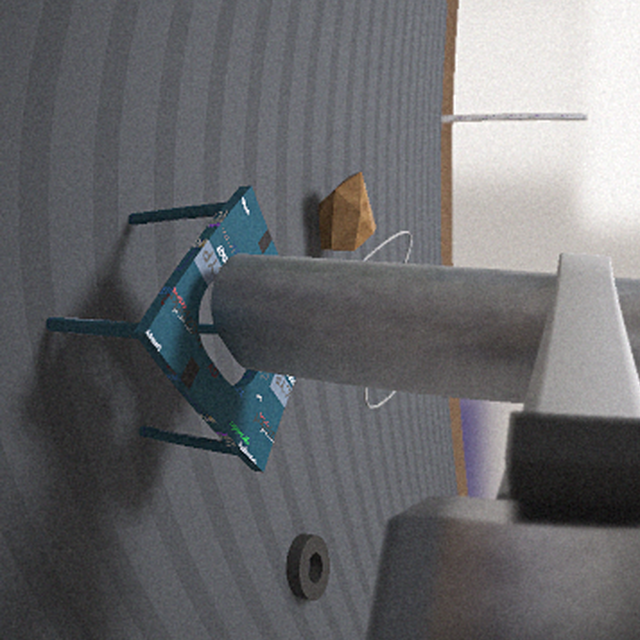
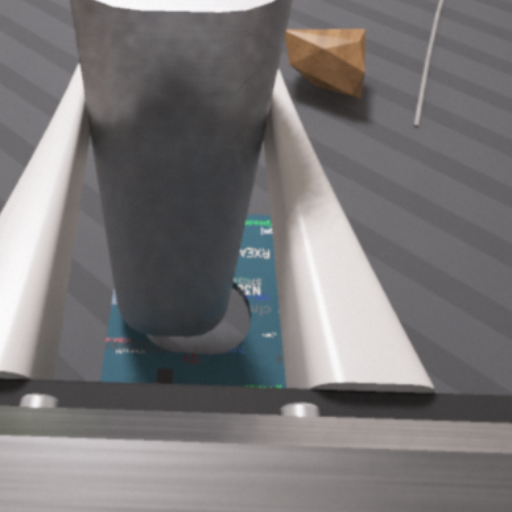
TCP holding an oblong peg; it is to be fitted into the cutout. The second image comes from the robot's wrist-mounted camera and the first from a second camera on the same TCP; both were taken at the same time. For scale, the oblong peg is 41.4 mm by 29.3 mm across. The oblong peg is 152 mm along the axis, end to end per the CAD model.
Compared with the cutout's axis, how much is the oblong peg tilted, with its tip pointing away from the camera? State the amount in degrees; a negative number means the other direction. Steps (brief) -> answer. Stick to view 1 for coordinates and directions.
Tip at [246, 313]
50 mm back along its center line: [381, 327]
If it were straight, that would be at [383, 314]
The difference has a component of 1.2 px toward the camera
At about 1.13 px/mm, that's 1.2 / 1.13 = 1.1 mm
Its back end leans asin(1.1 / 50) = 1° that way, so its tip points away from the camera
Answer: 1

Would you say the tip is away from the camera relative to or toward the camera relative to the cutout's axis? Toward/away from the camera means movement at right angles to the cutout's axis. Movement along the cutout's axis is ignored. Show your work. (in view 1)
View 1: tip at [246, 313], cutout at [233, 333]
View 2: tip at [172, 293], cutout at [195, 310]
Let g be the gap along the axis, d the offset away from view 1's camera, and s the offset downward in view 1
s ≈ -6.7 mm
In view 1 it looks 4.5 mm out along the axis: 0.79 g + 0.61 d + 0.01 s = 4.5
In view 2 it looks -8.4 mm across the axis (right is positive): 0.75 d + 0.66 s = -8.4
Solving: g = 9.9 mm, d = -5.3 mm
Answer: Toward

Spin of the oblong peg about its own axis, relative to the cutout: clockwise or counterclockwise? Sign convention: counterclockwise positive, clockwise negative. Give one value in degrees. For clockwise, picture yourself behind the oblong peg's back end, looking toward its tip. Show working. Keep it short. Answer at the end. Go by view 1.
Across its tip, its midline runs from [227, 348] to [265, 281]
Matched to the cutout, that would run from [226, 347] to [265, 282]
So it's rolled about 2° counterclockwise
Answer: 2

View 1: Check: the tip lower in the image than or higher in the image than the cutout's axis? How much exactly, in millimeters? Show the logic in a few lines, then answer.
Tip at [246, 313], cutout at [233, 333]
Gap along the axis ≈ 9.9 mm
Pushed straight in, it lands at [224, 312]
Its miss has a component of 20.1 px up in the image
Scale that way ≈ 2.98 px/mm
Offset = 20.1 / 2.98 = 6.7 mm
Answer: Higher, 6.7 mm

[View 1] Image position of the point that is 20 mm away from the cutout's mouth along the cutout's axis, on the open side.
[279, 334]

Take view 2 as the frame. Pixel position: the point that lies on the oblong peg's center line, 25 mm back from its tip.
[173, 264]

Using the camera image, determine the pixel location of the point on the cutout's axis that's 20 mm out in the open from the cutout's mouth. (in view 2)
[195, 285]

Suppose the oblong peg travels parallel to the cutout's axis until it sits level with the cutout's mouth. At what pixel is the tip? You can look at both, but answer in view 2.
[173, 305]

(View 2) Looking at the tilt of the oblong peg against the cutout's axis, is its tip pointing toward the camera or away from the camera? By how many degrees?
Away, 4°

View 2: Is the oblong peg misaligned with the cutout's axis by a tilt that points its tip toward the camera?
No
